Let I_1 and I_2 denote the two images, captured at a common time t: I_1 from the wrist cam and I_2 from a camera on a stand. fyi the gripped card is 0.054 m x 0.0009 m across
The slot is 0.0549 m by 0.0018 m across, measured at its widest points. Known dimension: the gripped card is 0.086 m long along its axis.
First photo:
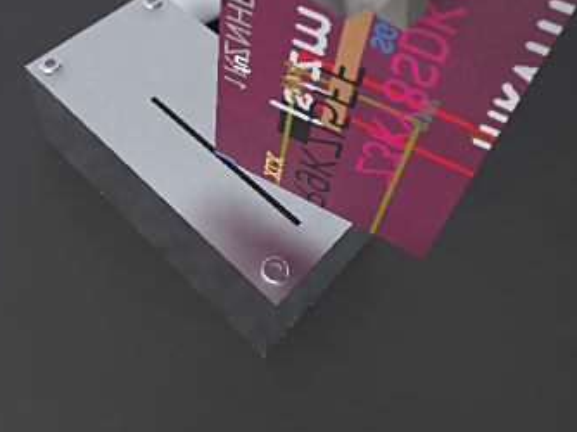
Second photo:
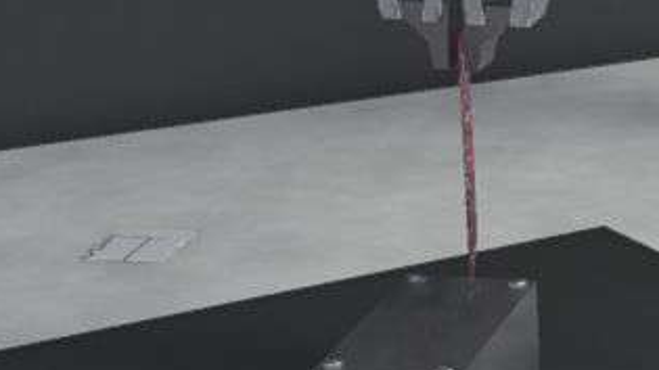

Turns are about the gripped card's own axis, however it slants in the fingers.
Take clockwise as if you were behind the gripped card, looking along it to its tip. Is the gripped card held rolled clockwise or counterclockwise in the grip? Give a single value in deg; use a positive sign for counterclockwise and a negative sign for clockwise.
15.8
